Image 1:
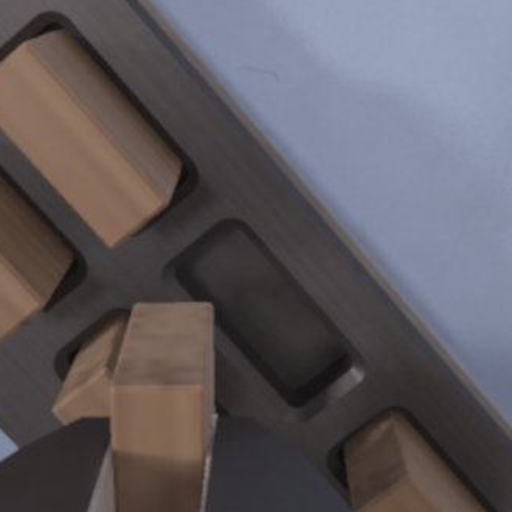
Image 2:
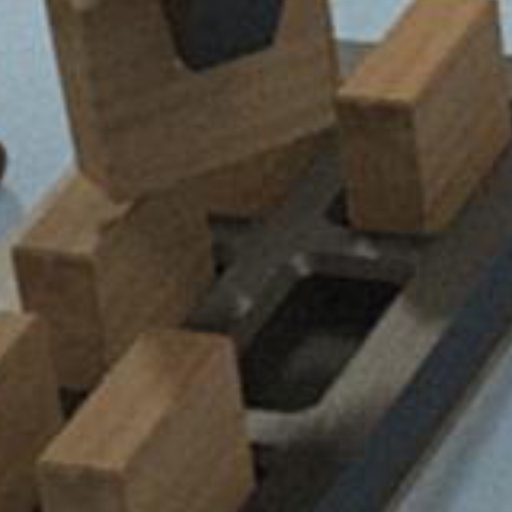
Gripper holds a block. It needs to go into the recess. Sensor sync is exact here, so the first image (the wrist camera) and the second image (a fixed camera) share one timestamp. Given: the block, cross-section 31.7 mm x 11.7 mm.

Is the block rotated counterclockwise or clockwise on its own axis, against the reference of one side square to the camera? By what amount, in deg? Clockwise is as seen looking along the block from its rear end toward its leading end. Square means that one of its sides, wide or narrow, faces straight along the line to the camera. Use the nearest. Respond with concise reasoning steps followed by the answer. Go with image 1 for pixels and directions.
Across its leading end, its midline runs from (142,398) to (210,397)
Square to the camera, that would run from (142,393) to (209,402)
So it's rolled about 9° counterclockwise
So: Counterclockwise, 9 deg
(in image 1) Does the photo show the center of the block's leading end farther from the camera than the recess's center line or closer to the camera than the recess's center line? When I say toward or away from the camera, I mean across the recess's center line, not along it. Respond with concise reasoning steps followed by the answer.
Image 1: leading end at (176,398), recess at (264,323)
Image 2: leading end at (207,149), recess at (302,330)
Let g be the gap along the axis, d the offset away from image 1's camera, and s the offset to the right in image 1
s ≈ -13.2 mm
In image 1 it looks 11.2 mm out along the axis: 0.38 g + 0.92 d + 0.1 s = 11.2
In image 2 it looks 24.4 mm out along the axis: 0.86 g - 0.15 d - 0.48 s = 24.4
Solving: g = 21.8 mm, d = 4.6 mm
So: Farther
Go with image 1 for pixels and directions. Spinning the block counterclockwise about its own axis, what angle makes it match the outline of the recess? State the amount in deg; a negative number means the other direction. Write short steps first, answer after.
Across its leading end, its midline runs from (142,398) to (210,397)
Matched to the recess, that would run from (150,418) to (201,378)
So it's rolled about 40° clockwise
So: 40
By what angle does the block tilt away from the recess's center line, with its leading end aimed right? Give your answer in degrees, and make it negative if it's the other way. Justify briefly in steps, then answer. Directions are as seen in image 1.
Leading end at (176,398)
20 mm back along its center line: (165,470)
If it were straight, that would be at (162,467)
The difference has a component of 3.4 px right
At about 7.57 px/mm, that's 3.4 / 7.57 = 0.4 mm
Its rear end leans asin(0.4 / 20) = 1° that way, so its leading end points left
So: -1
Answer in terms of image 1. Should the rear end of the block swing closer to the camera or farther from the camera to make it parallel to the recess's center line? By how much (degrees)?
Closer, 1 deg
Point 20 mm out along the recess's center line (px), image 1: (264,373)
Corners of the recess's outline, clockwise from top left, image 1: (168,276), (232,224), (359,369), (295,417)
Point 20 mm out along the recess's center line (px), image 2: (281,193)
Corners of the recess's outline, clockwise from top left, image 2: (302,257), (404,268), (301,407), (195,394)
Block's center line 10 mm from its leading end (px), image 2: (195,80)
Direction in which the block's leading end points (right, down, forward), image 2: [0.09, 0.78, 0.62]
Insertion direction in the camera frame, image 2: [0.08, 0.80, 0.59]
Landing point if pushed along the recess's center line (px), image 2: (231,296)
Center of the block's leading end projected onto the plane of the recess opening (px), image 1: (187,341)
